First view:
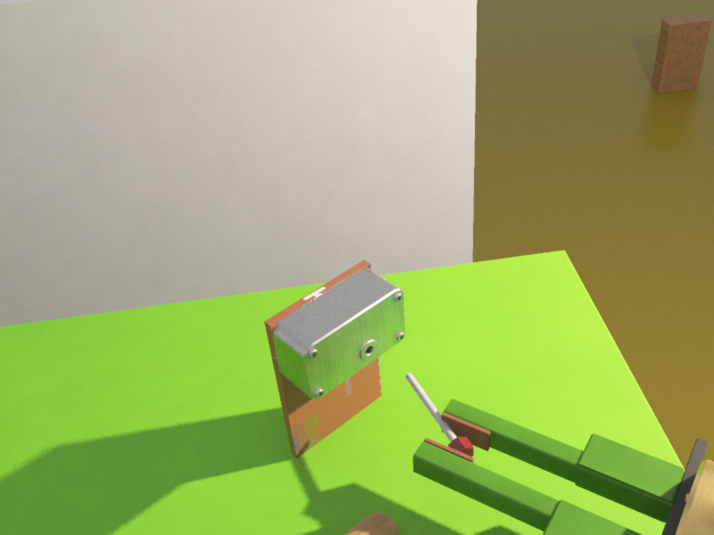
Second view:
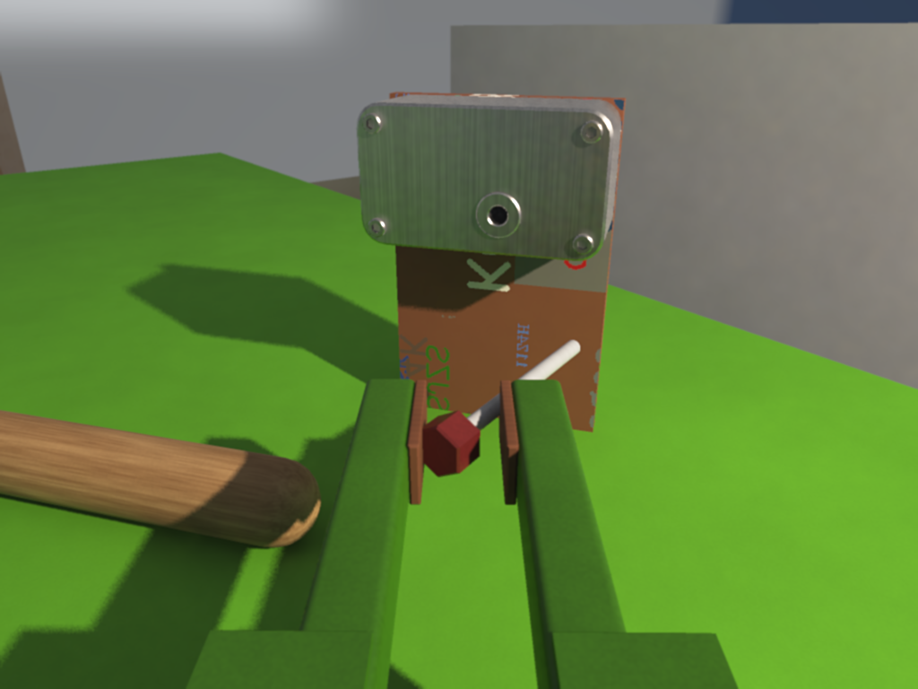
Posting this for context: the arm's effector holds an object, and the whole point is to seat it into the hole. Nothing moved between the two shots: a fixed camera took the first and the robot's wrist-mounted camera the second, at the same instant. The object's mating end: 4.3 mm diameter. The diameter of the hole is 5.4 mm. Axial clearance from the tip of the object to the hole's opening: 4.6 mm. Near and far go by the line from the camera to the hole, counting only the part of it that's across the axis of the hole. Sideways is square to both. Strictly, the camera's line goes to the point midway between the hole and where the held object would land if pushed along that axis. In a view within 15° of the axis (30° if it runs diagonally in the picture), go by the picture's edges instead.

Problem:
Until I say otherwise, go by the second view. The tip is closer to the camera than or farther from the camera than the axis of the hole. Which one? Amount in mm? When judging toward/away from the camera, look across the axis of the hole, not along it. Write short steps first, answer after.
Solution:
The second view: tip at (573, 347), hole at (497, 215)
The first view: tip at (408, 375), hole at (369, 350)
Let g be the gap along the axis, d the offset away from the second view's camera, and s the offset to the right in the second view
s ≈ 36.8 mm
In the second view it looks 10.7 mm out along the axis: 0.33 g + 0.91 d - 0.27 s = 10.7
In the first view it looks 27.4 mm out along the axis: 0.83 g + 0.29 d + 0.47 s = 27.4
Solving: g = 4.9 mm, d = 20.9 mm
Answer: 20.9 mm farther

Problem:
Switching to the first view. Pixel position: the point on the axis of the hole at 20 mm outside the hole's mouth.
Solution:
(394, 368)

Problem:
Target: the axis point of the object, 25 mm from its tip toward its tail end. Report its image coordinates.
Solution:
(428, 404)

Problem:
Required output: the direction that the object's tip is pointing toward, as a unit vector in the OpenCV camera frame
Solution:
[-0.40, -0.54, 0.74]

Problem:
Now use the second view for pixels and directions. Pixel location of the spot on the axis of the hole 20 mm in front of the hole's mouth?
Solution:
(479, 234)

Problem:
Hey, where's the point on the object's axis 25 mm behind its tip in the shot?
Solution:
(530, 380)

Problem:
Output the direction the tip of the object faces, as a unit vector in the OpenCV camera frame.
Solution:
[0.56, -0.34, 0.75]

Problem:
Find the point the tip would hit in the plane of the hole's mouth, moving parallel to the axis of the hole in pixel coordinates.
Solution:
(575, 340)

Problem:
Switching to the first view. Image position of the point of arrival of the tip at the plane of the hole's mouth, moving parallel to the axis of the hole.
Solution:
(403, 371)
